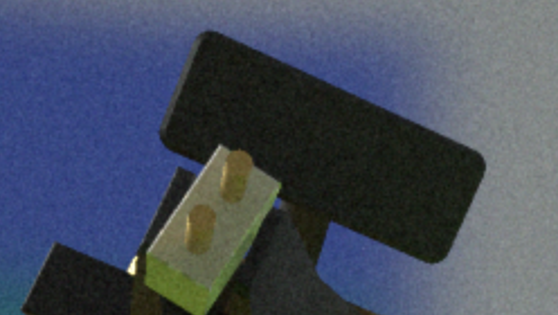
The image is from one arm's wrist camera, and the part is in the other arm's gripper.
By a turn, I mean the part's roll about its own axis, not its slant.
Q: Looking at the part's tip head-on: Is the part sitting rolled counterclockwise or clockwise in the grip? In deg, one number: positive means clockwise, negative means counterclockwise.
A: 8

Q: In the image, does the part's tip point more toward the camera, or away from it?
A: toward
